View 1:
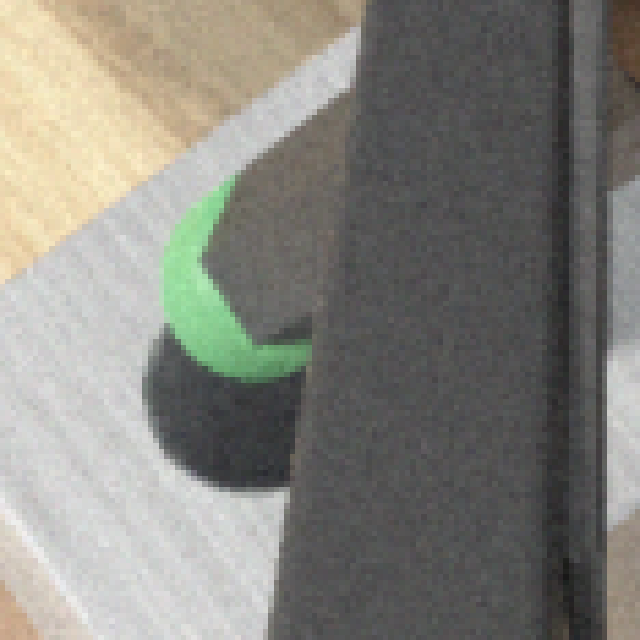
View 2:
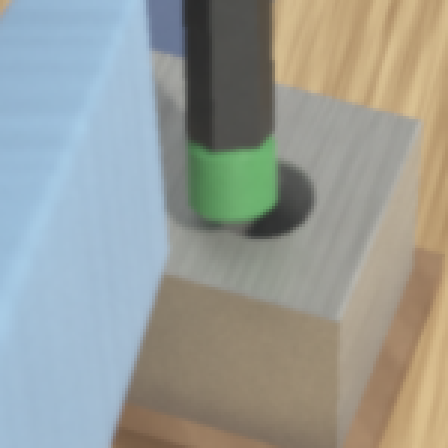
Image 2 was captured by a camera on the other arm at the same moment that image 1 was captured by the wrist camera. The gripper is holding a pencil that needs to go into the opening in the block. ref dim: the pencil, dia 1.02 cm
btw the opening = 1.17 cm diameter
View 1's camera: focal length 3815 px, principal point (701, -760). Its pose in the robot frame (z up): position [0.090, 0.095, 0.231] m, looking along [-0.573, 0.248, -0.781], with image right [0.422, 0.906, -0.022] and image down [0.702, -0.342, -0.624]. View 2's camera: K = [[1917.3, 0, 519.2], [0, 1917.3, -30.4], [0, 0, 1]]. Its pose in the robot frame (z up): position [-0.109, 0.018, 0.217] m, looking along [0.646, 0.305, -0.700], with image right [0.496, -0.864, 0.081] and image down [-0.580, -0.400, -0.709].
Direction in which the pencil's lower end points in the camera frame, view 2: [-0.03, 0.94, 0.33]
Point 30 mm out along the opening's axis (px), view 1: (189, 127)
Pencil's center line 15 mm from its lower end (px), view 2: (229, 87)
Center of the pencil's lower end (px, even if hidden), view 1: (249, 284)
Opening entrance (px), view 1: (261, 378)
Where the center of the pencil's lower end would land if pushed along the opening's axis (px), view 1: (253, 298)
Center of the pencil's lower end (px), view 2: (232, 207)

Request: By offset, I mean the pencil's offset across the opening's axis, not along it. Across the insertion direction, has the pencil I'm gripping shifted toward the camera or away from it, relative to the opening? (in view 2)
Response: It has shifted toward the camera.
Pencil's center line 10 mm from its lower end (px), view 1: (300, 250)
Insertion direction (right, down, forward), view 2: [-0.08, 0.71, 0.70]
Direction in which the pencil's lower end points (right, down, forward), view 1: [-0.36, 0.40, 0.84]
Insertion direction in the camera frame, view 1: [0.02, 0.62, 0.78]
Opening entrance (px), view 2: (262, 197)

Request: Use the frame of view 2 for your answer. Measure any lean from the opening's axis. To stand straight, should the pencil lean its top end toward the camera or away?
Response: toward

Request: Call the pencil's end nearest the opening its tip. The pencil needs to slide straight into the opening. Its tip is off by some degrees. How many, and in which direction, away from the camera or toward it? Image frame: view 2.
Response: 26 degrees, toward the camera.
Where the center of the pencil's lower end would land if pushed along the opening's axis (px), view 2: (232, 217)
